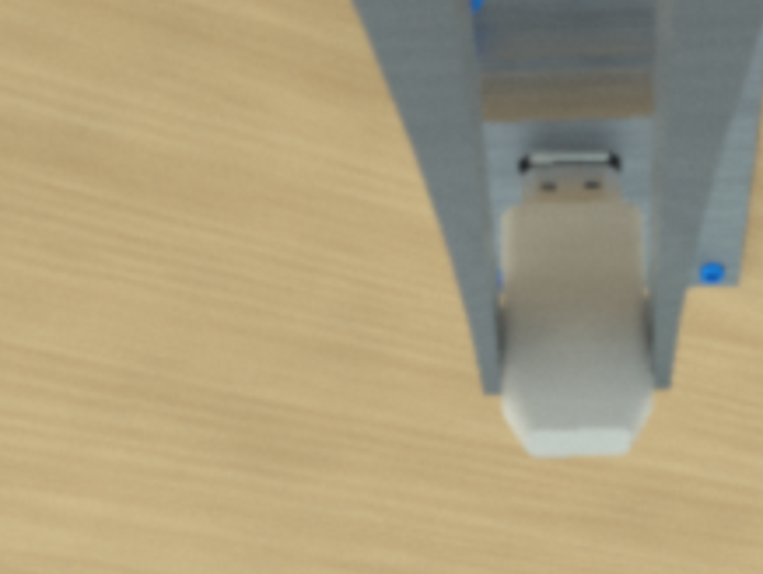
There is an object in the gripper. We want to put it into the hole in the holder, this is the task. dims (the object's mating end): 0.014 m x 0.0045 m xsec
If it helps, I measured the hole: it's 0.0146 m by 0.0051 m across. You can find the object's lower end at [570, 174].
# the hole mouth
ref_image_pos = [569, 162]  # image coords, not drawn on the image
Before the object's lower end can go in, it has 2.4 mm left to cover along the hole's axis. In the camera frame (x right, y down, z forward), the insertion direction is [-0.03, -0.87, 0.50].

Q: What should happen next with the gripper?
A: It's lined up and straight, so guide it straight in.
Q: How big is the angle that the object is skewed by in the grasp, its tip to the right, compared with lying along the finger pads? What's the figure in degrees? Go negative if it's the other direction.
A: 0.0
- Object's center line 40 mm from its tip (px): [577, 409]
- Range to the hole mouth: 20.4 cm
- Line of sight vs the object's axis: 46.9°
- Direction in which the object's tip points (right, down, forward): [-0.03, -0.87, 0.50]
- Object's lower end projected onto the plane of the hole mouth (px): [569, 162]
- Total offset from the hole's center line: 0 mm
